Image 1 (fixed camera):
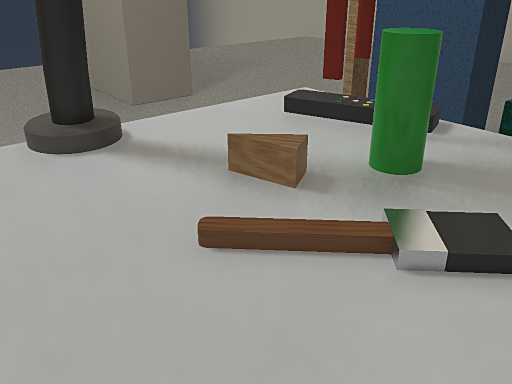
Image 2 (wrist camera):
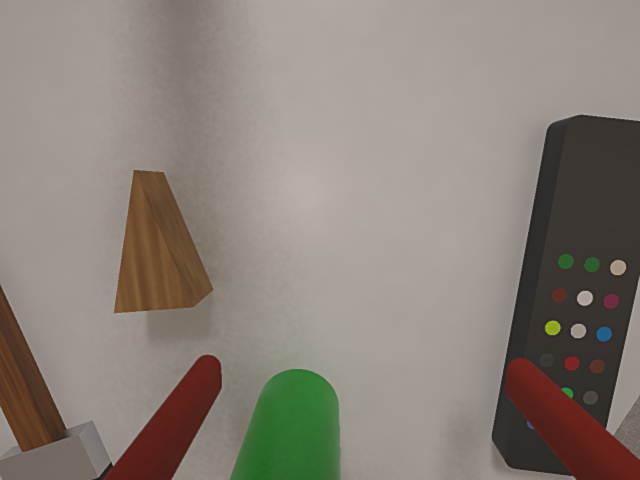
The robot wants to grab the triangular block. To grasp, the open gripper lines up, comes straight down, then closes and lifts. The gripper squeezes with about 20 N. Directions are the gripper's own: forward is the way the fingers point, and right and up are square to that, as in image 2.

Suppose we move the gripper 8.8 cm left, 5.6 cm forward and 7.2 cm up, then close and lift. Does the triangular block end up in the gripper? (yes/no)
yes
